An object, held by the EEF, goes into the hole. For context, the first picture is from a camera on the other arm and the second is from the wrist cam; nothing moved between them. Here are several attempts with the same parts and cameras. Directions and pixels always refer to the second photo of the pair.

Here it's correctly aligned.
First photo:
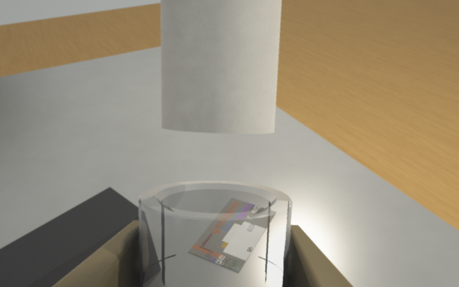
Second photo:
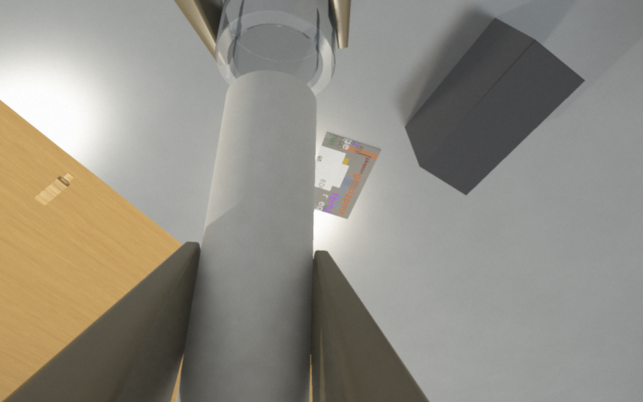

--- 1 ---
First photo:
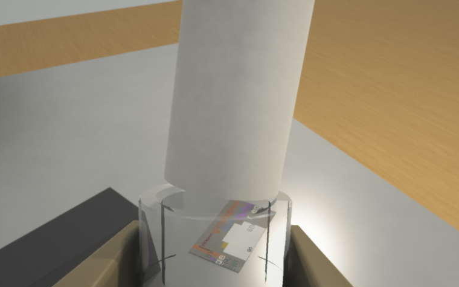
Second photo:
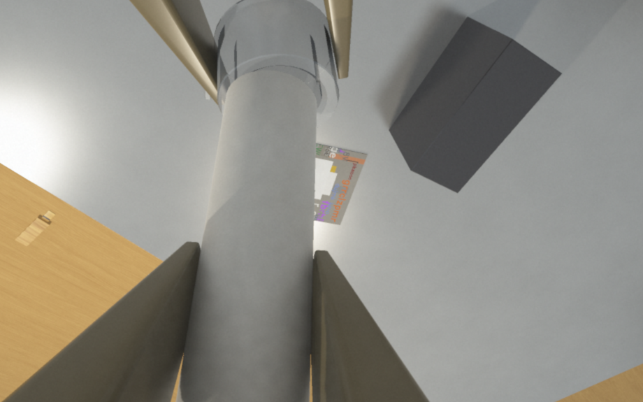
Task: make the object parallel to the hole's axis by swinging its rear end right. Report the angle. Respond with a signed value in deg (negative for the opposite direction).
+7.1

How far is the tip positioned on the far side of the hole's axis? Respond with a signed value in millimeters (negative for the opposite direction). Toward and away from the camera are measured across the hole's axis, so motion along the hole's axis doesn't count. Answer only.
-5

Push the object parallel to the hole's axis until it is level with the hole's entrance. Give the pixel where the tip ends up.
[271, 93]

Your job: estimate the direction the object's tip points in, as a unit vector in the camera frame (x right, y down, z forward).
[0.03, -0.88, 0.47]

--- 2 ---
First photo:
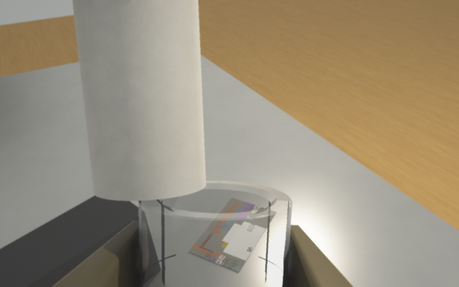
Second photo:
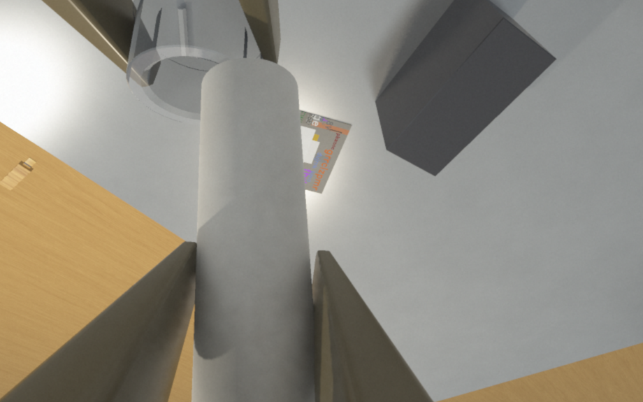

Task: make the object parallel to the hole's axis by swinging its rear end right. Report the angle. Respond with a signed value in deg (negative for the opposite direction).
-3.2

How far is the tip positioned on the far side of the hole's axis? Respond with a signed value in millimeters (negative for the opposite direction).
-7

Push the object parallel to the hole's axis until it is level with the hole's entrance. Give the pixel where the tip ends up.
[250, 86]

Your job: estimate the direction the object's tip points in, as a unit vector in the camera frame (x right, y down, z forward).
[-0.07, -0.93, 0.35]

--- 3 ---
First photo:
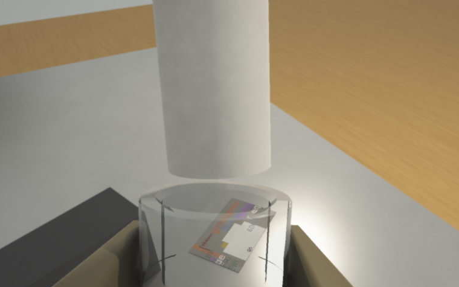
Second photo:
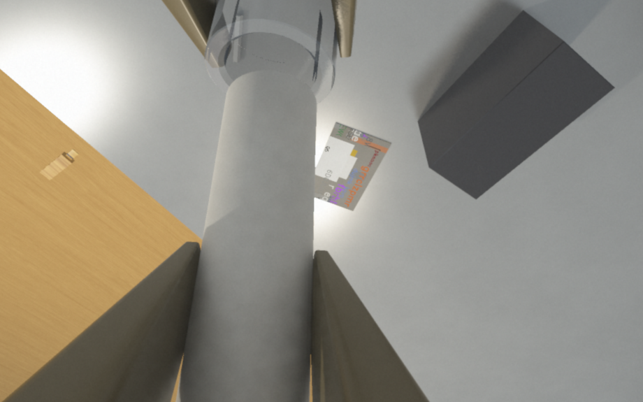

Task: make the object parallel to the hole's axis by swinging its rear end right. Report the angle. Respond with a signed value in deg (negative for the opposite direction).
-2.8

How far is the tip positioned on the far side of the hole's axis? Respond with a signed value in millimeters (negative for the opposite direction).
+6

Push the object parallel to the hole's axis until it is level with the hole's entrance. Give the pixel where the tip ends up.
[274, 87]

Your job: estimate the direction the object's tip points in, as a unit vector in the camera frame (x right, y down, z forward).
[0.03, -0.88, 0.47]
